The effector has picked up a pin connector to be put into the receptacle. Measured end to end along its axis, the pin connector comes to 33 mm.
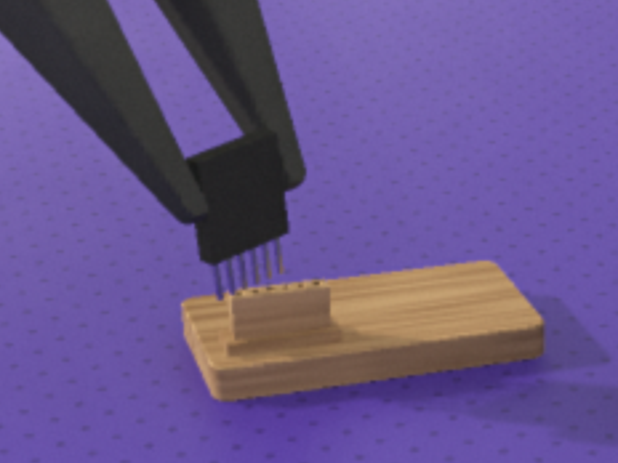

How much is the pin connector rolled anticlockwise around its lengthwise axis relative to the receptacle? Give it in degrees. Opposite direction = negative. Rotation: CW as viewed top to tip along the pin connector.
+28
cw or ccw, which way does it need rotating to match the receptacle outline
cw
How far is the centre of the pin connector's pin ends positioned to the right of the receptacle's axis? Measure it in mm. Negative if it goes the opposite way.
-6.0
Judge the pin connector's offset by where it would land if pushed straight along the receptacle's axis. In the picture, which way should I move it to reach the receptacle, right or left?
right
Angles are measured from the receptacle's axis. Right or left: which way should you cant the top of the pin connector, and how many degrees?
Right, 4 degrees
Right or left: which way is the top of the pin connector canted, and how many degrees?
Left, 4 degrees
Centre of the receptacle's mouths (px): (278, 287)
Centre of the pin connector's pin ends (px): (250, 286)
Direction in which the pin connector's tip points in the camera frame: [0.07, 0.85, 0.52]
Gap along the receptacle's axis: 0.7 mm
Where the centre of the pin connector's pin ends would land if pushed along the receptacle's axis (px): (251, 288)
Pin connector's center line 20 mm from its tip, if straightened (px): (245, 200)
